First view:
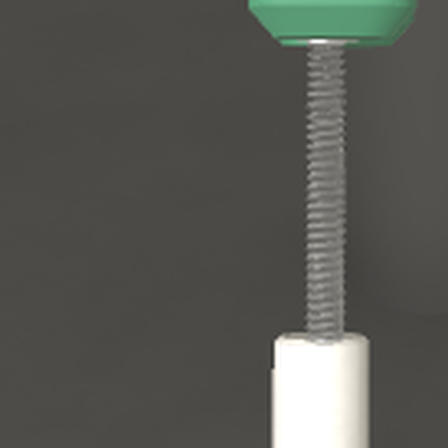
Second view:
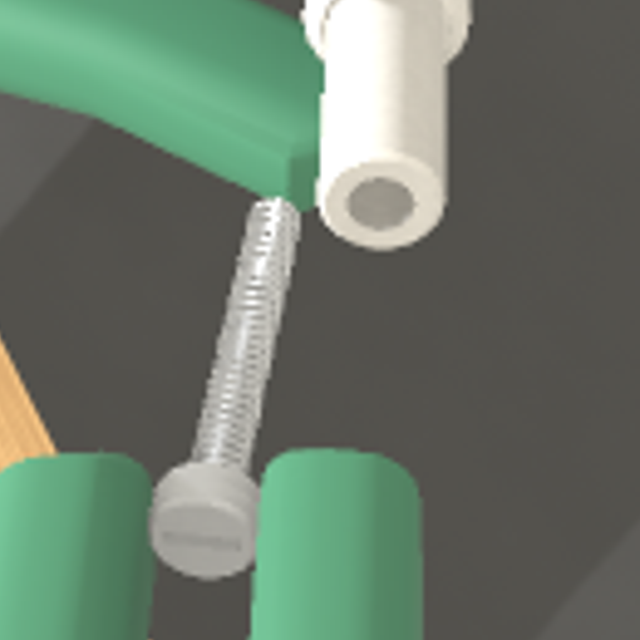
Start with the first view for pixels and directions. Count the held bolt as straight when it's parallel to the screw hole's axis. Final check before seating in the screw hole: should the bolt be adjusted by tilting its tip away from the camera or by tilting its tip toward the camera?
It should be adjusted by tilting its tip 6° toward the camera.

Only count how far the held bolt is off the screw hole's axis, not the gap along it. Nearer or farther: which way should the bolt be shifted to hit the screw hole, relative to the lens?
Farther
